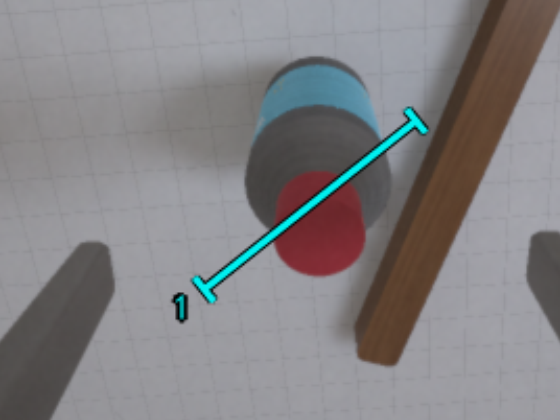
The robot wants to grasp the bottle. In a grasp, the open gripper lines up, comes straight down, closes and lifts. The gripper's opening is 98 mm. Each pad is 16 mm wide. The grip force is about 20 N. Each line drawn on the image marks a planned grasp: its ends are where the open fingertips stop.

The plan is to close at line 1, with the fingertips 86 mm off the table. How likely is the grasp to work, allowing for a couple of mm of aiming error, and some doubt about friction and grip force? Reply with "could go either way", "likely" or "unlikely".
likely
